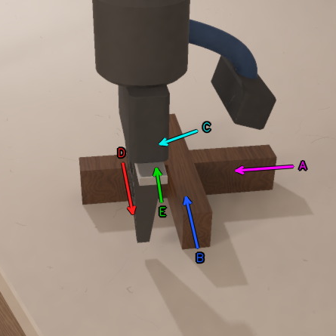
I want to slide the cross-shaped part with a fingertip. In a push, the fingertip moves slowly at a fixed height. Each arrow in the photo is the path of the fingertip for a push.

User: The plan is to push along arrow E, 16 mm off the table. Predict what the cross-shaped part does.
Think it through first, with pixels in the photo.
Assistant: The push goes from [161, 201] to [156, 169].
In the photo, it goes mostly up.
The center of mass is at [178, 173].
The push's line passes left of the center of mass.
Pushing up, left of the center of mass, turns it clockwise.
Answer: It slides, and turns clockwise by about 15° (seen from above).
